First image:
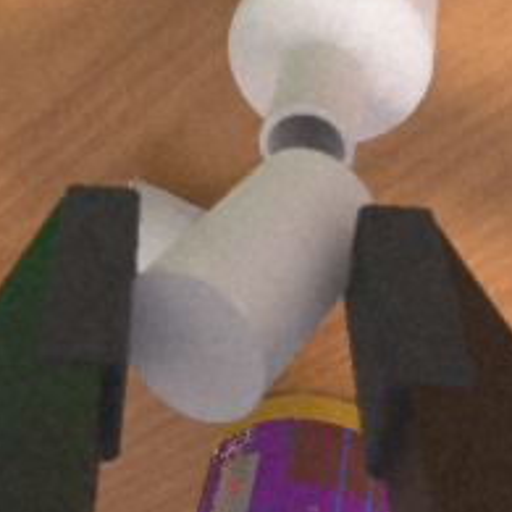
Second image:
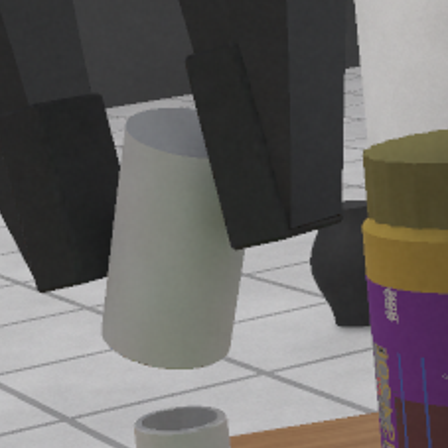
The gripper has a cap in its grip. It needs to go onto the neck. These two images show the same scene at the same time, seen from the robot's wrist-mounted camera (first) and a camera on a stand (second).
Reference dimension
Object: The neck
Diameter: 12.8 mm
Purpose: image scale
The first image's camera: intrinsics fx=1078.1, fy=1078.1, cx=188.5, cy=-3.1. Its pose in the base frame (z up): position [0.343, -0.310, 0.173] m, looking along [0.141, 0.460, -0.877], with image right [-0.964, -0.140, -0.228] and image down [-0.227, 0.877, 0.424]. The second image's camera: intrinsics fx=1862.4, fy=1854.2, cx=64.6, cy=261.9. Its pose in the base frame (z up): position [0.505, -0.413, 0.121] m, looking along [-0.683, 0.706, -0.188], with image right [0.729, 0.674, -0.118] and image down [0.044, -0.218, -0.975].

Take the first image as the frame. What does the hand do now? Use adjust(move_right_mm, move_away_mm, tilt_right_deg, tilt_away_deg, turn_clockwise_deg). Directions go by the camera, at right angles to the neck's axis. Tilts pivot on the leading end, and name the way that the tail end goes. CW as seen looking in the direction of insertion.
adjust(-2.9, -2.2, 19, 3, 0)
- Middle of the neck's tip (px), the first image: [305, 147]
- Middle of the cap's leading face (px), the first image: [314, 212]
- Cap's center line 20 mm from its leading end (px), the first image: [238, 293]
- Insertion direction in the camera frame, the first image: [0.23, -0.42, 0.88]
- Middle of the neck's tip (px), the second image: [180, 418]
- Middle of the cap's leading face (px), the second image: [165, 339]
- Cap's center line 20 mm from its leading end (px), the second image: [183, 206]
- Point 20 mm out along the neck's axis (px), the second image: [164, 276]
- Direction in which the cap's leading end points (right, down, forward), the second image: [-0.10, 0.90, 0.42]
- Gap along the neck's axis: 10.5 mm
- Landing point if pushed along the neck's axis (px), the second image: [173, 412]
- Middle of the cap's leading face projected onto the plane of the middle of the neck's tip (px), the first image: [323, 166]
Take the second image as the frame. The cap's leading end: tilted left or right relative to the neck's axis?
Left
